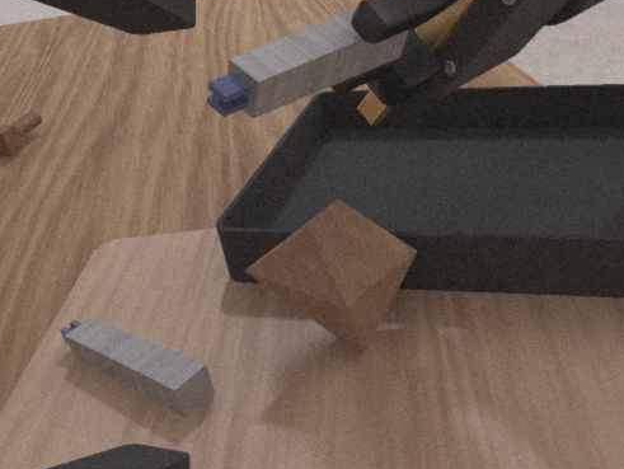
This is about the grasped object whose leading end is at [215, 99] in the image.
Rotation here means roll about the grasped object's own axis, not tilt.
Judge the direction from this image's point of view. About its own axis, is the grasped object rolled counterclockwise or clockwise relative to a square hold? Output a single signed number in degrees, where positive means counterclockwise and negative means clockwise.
+17
